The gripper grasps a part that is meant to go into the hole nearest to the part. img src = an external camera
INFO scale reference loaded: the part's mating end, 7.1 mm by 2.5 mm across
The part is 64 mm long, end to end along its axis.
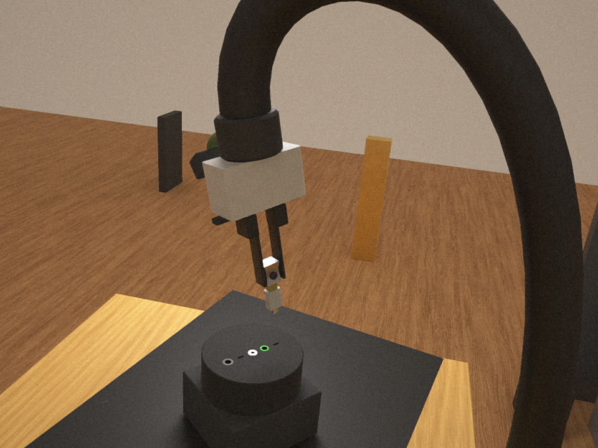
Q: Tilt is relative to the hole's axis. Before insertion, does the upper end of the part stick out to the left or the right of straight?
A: left
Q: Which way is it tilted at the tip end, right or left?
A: right
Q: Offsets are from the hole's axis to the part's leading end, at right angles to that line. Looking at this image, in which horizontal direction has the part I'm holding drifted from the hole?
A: To the left.
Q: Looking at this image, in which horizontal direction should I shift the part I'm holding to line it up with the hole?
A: To the right.
